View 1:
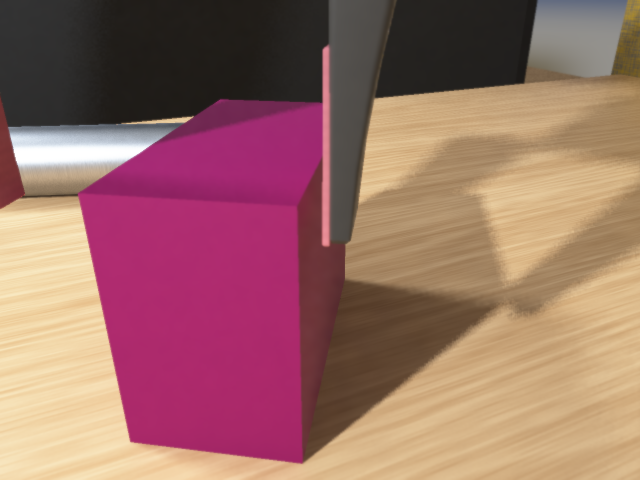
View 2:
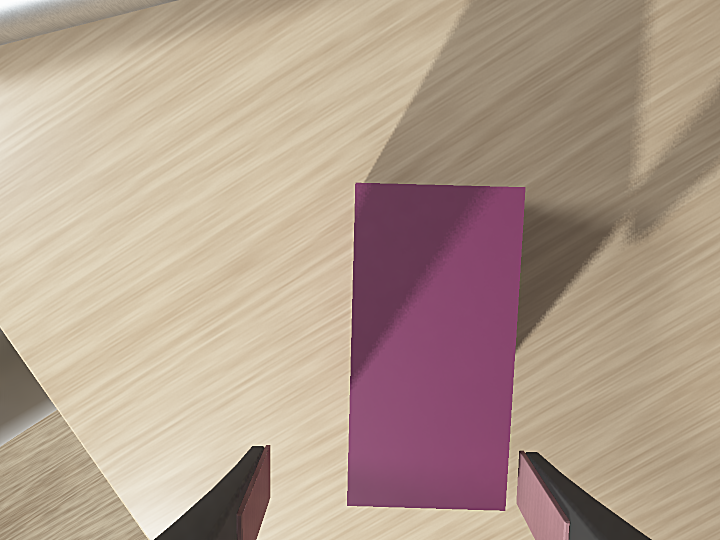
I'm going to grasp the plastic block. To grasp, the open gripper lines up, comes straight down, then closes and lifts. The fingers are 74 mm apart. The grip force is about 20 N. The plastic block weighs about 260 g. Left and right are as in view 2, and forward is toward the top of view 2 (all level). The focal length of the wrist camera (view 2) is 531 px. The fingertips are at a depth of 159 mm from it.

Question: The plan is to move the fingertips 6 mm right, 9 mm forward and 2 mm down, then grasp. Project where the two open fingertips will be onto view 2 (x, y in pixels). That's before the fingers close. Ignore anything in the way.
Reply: (290, 440) and (535, 446)

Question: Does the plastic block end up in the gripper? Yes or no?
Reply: Yes

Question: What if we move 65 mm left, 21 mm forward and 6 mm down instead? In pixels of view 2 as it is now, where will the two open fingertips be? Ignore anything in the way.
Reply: (61, 395) and (301, 400)

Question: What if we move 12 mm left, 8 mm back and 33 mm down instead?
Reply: (254, 447) and (458, 452)
